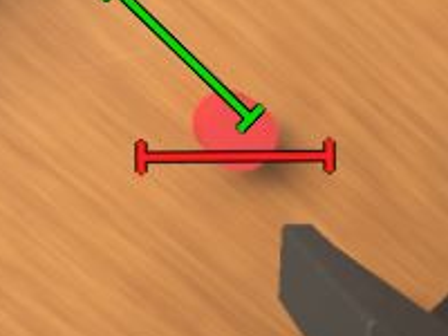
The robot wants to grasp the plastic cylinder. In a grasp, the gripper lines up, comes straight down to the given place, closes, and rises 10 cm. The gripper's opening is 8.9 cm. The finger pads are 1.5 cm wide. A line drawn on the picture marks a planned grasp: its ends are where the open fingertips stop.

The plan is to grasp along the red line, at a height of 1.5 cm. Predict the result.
It's held firmly, and lifts cleanly.
